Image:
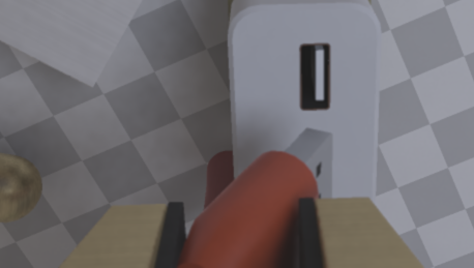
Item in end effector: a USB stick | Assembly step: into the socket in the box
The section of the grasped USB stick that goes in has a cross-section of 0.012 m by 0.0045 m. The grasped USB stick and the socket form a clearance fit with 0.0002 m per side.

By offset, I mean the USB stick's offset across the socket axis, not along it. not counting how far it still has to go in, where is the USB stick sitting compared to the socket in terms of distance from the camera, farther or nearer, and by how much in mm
farther, 7 mm
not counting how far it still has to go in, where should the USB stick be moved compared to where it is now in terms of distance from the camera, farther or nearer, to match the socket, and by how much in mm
nearer, 7 mm
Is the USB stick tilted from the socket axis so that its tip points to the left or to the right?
Right
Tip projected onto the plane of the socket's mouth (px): (311, 113)
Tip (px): (319, 163)
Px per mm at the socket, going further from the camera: 5.2
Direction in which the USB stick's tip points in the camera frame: [0.44, -0.29, 0.85]
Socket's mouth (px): (315, 77)
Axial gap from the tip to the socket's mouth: 17 mm
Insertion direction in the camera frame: [-0.03, -0.33, 0.94]
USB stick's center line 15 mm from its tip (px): (276, 216)
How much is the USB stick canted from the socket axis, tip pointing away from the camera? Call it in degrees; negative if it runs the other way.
5.6
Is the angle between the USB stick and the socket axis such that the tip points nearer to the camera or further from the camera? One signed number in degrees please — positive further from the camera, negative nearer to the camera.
5.6
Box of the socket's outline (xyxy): [301, 44, 328, 109]
